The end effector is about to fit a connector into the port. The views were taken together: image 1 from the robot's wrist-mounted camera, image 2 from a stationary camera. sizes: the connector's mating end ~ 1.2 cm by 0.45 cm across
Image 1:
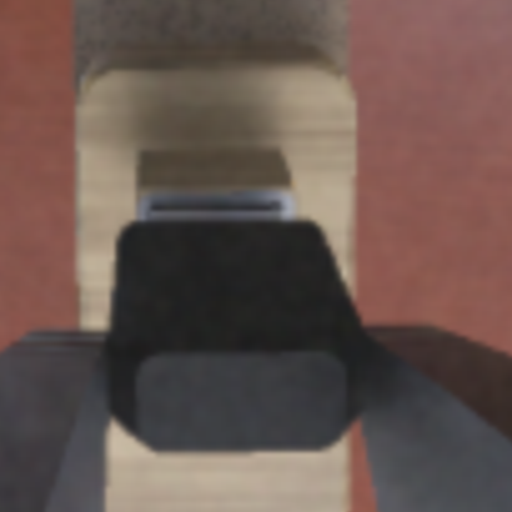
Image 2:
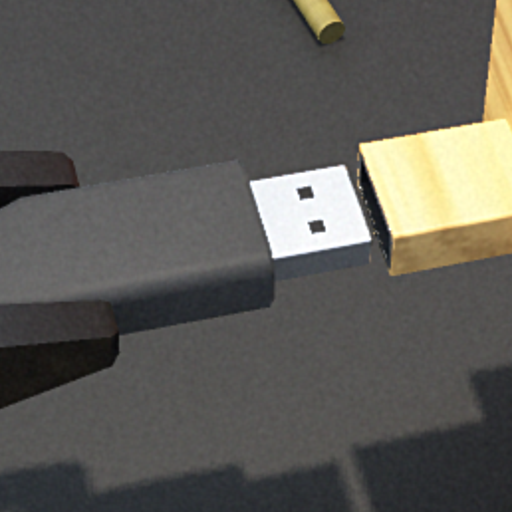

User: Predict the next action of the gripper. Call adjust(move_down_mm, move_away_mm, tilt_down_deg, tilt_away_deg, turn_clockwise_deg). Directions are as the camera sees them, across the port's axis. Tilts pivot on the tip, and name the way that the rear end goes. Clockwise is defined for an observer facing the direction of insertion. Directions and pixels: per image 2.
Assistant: adjust(-0.1, 0.1, 0, 0, 0)
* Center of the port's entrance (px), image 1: [216, 227]
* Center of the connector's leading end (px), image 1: [216, 233]
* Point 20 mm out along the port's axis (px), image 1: [225, 289]
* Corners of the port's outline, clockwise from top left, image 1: [149, 203], [283, 201], [283, 252], [149, 253]
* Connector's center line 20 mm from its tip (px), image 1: [225, 297]
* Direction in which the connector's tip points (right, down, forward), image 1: [-0.03, -0.12, 0.99]
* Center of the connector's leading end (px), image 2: [358, 213]
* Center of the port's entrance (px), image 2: [375, 209]
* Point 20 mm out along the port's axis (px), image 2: [207, 240]
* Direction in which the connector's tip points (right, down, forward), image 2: [0.96, -0.17, 0.23]
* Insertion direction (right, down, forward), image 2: [0.96, -0.17, 0.23]
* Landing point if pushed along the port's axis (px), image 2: [375, 210]
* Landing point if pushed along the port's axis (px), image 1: [215, 228]
